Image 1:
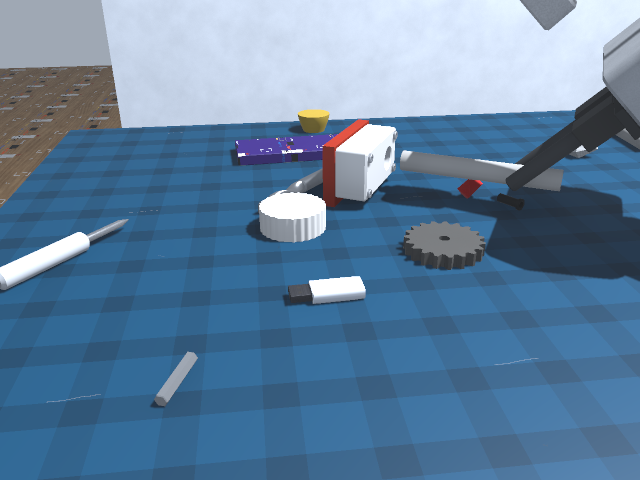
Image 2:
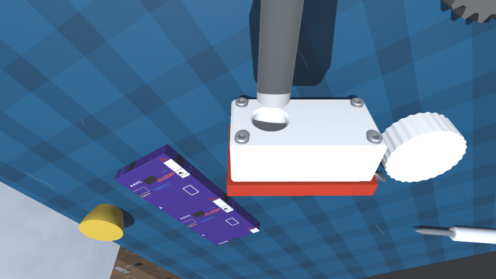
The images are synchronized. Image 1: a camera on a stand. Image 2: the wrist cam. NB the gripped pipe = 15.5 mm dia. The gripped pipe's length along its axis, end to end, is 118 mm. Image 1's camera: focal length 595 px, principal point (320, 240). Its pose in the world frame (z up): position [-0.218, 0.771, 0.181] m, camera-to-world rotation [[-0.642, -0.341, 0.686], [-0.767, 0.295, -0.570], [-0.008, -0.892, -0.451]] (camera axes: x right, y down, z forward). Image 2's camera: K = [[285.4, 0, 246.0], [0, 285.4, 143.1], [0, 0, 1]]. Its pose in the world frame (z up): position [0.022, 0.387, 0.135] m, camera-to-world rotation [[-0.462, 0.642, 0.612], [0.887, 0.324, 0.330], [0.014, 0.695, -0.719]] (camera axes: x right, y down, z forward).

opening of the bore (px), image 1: (388, 158)
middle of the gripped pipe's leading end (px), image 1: (402, 160)
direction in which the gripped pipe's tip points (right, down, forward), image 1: [-0.92, -0.17, 0.36]
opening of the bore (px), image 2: (270, 118)
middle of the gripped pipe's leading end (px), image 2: (273, 98)
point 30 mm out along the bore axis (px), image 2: (274, 63)
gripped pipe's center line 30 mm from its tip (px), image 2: (279, 34)
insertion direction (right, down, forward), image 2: [-0.01, 0.72, 0.70]
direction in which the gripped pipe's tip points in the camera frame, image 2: [-0.01, 0.72, 0.70]
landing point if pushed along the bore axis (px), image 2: (271, 118)
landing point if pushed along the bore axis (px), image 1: (387, 158)
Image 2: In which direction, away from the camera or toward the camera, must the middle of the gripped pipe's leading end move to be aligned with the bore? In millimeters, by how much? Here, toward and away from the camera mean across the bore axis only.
0 mm
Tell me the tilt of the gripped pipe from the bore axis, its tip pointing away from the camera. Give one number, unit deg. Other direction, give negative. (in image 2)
0
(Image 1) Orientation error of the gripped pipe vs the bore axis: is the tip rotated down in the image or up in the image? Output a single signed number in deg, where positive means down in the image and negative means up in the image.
0
